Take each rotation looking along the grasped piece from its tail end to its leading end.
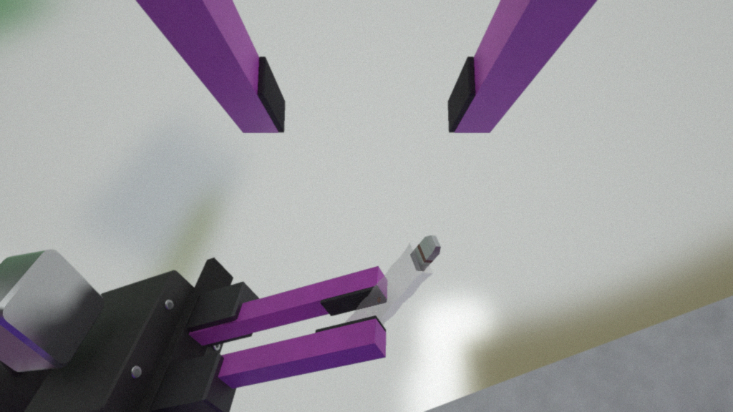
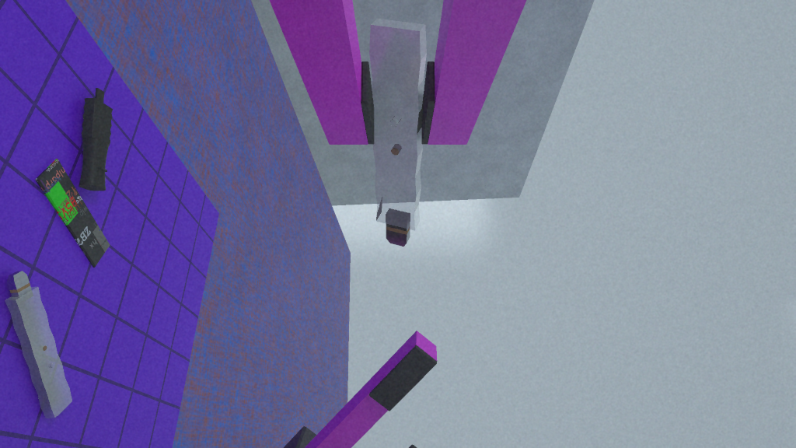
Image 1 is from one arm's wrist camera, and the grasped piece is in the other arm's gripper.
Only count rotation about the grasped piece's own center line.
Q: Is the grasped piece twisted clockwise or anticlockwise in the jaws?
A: Clockwise
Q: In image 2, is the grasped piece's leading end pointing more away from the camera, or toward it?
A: Away
